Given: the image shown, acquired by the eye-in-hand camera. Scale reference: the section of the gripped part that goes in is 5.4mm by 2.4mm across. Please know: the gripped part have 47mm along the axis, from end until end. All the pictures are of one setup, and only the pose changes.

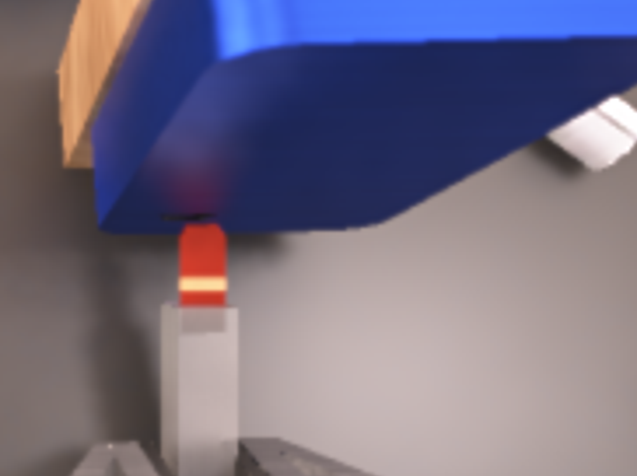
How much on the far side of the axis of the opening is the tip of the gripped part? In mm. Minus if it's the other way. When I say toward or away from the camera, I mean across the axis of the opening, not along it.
2.1
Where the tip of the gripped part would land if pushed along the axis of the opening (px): (198, 220)

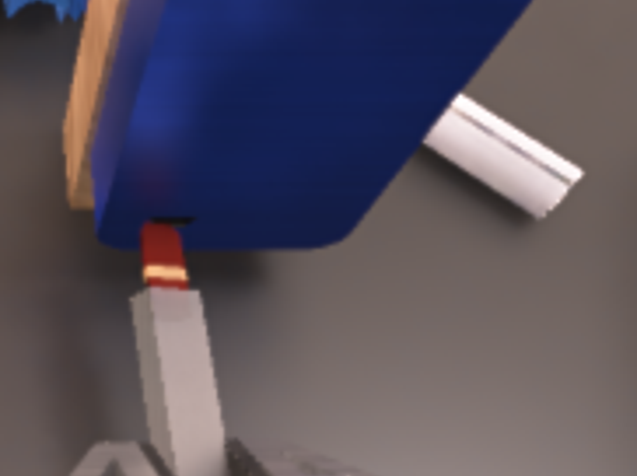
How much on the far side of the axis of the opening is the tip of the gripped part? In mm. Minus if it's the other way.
-2.2
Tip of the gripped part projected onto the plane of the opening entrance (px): (152, 215)

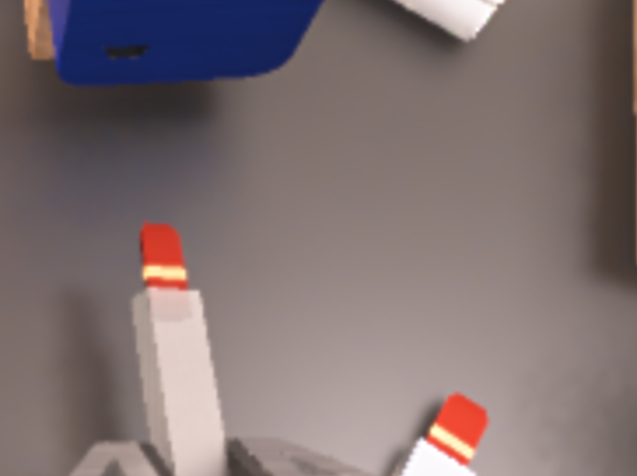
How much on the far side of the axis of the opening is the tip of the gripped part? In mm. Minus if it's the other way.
1.3
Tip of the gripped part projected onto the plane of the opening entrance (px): (124, 57)

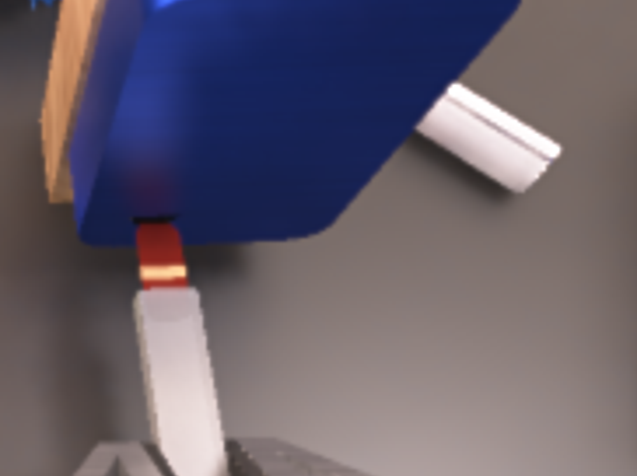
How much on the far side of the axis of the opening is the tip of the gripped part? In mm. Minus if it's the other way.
0.0
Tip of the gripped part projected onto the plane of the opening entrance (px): (153, 220)
